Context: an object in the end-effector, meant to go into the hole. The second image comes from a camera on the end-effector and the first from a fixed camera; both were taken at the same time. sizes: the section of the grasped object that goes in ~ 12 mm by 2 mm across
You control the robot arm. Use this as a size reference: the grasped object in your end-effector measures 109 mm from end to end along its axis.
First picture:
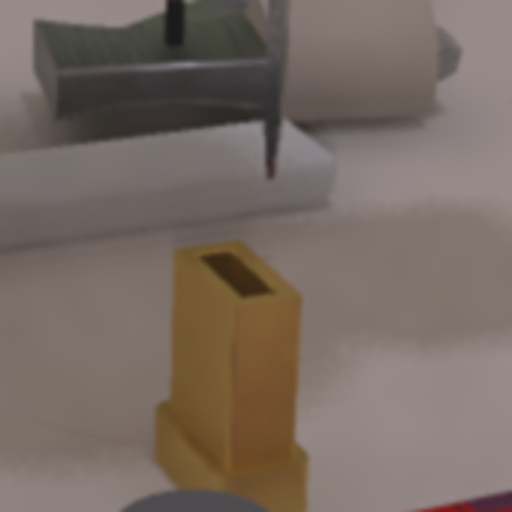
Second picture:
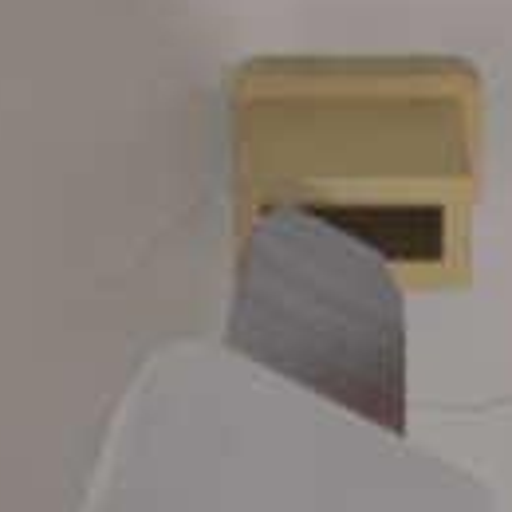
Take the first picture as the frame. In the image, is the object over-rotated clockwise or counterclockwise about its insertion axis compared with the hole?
clockwise
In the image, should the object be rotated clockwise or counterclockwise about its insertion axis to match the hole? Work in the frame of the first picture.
counterclockwise
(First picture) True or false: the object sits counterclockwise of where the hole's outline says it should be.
False.
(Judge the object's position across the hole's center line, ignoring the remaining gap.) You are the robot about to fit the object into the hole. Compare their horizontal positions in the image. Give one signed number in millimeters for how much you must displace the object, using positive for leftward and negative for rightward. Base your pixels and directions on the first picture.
+4.1 mm
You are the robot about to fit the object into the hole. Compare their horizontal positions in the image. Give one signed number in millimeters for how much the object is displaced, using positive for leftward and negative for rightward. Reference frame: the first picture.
-4.1 mm
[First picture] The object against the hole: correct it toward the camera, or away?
toward the camera
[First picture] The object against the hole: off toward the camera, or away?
away
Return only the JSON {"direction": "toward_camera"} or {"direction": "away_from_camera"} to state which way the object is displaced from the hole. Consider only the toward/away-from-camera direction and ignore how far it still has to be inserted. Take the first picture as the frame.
{"direction": "away_from_camera"}
